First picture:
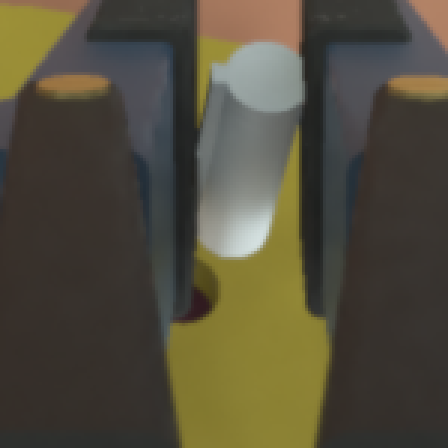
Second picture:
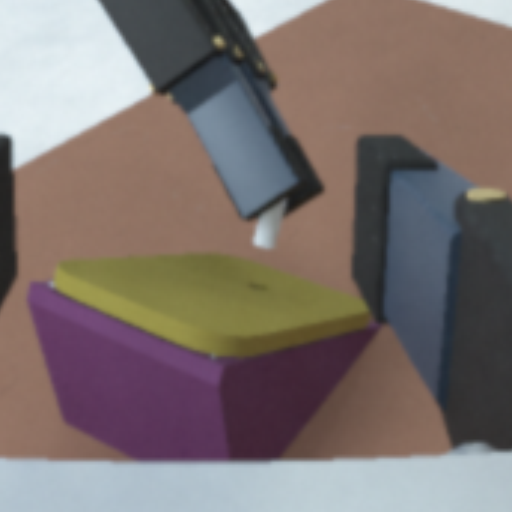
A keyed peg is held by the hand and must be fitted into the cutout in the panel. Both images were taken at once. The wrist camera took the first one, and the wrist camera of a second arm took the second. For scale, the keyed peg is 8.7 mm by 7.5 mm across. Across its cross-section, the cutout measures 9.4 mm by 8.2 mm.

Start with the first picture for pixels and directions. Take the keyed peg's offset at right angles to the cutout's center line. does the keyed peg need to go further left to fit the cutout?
yes

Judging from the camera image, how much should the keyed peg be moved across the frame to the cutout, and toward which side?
3.5 mm toward the left

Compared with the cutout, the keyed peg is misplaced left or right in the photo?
Right

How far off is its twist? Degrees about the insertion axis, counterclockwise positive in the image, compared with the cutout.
+7

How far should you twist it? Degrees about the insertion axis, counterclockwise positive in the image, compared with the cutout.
-7

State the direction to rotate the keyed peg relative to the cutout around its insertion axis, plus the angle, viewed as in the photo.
clockwise, 7°
